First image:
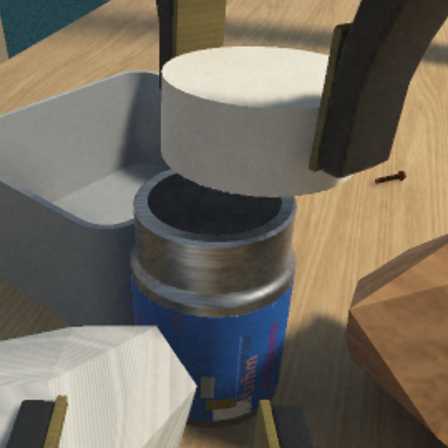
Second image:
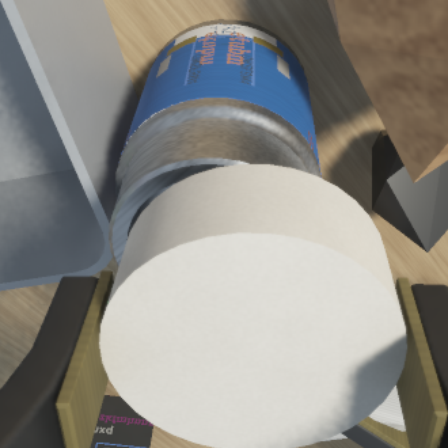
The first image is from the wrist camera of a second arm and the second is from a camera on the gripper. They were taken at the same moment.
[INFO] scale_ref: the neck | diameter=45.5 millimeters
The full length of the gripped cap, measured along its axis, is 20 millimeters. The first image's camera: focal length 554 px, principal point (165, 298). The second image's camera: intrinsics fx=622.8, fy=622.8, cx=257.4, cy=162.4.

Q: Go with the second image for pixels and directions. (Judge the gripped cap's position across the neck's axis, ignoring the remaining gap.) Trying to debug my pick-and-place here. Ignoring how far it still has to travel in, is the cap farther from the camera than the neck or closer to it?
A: Closer

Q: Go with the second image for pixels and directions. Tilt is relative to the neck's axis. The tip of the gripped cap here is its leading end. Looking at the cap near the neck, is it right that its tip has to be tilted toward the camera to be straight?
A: Yes

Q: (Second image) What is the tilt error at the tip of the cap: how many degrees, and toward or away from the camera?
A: 3° away from the camera

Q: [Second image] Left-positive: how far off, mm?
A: -8.5 mm
